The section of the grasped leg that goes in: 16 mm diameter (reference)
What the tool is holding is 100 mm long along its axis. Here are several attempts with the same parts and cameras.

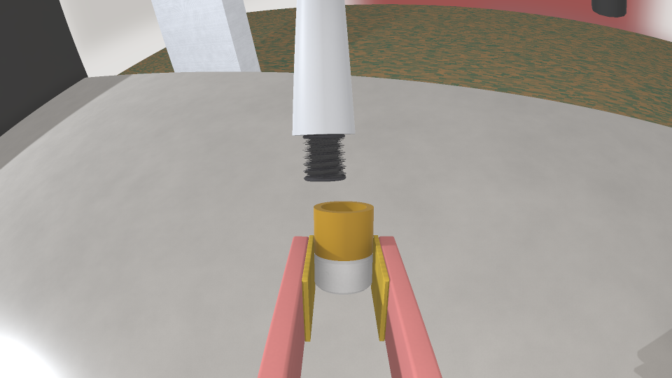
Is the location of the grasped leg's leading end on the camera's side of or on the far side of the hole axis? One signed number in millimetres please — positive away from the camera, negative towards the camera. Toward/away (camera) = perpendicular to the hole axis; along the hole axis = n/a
-1
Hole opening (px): (343, 206)
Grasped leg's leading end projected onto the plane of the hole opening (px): (325, 207)
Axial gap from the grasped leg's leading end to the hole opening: 10 mm

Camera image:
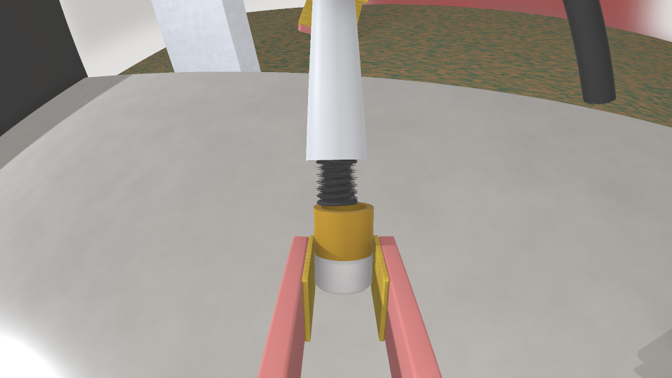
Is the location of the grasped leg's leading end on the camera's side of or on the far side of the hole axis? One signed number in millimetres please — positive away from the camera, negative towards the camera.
2
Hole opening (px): (343, 206)
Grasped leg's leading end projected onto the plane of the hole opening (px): (337, 205)
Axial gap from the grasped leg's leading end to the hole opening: 1 mm
